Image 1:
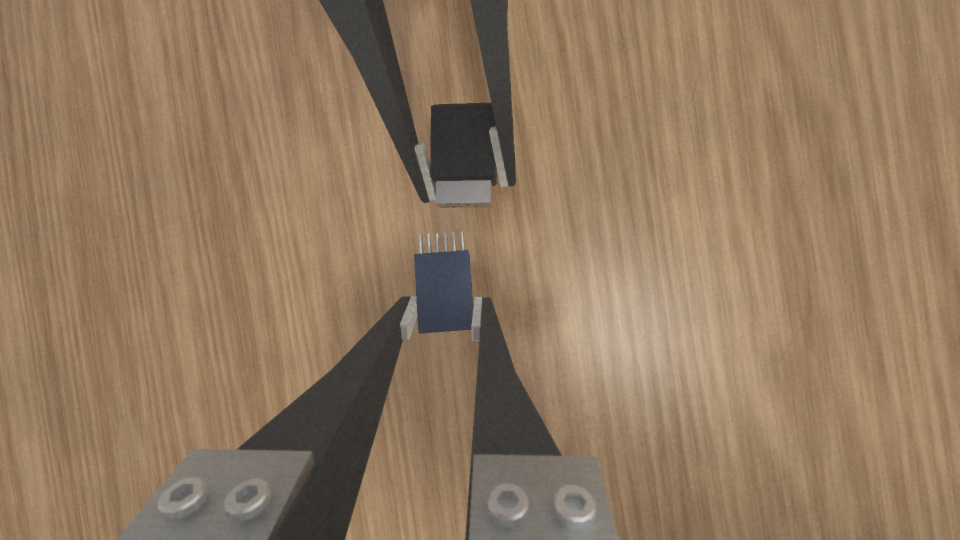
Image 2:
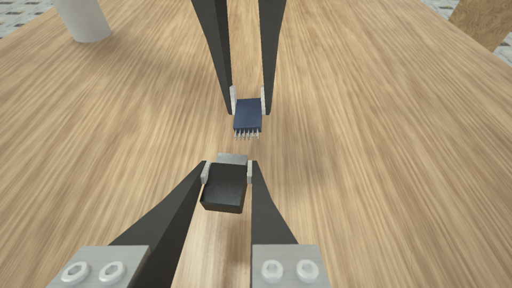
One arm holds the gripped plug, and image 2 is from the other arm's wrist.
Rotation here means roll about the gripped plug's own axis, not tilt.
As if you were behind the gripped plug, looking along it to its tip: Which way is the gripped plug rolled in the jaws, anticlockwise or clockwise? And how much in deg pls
0°
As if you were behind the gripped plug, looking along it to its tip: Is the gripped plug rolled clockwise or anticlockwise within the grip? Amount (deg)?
0°
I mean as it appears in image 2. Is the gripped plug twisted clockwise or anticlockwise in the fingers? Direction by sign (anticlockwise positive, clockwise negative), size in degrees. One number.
0
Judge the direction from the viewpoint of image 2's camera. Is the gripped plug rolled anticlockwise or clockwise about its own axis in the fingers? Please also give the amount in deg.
0°
